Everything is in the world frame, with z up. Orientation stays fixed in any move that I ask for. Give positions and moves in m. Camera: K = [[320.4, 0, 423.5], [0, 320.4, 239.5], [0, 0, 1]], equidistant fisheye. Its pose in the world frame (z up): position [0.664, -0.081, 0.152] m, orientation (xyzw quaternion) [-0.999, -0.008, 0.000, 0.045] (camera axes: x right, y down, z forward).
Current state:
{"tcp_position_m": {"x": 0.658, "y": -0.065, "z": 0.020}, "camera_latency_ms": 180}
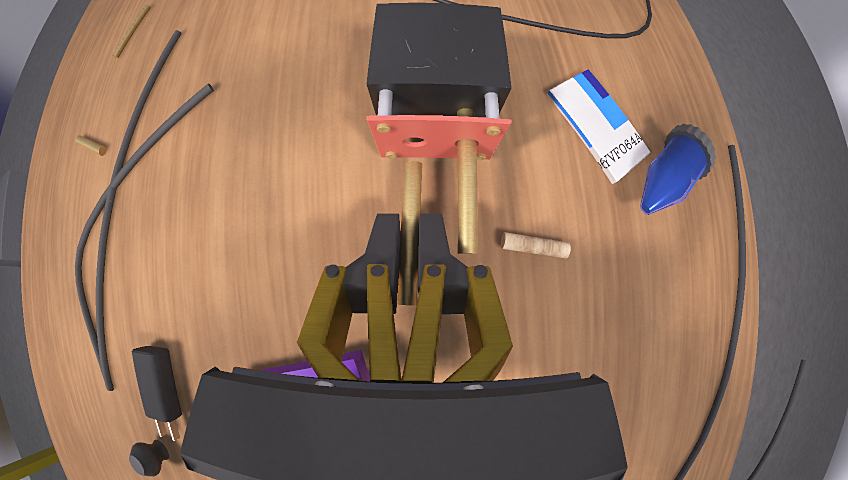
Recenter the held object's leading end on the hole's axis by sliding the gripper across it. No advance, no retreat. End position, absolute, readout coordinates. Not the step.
{"x": 0.659, "y": -0.065, "z": 0.030}
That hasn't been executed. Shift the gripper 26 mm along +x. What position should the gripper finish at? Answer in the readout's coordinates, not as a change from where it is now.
{"x": 0.684, "y": -0.065, "z": 0.020}
